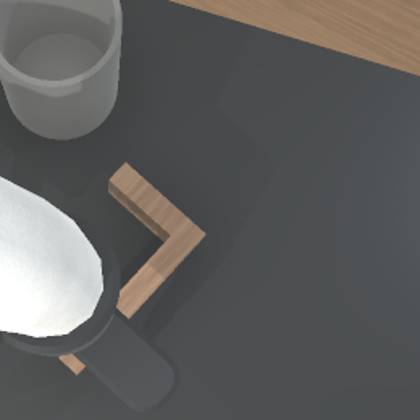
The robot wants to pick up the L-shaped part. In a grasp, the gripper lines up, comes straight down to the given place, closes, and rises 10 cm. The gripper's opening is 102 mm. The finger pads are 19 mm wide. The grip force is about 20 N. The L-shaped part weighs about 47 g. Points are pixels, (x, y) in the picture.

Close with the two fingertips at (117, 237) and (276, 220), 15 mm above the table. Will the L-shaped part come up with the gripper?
Yes
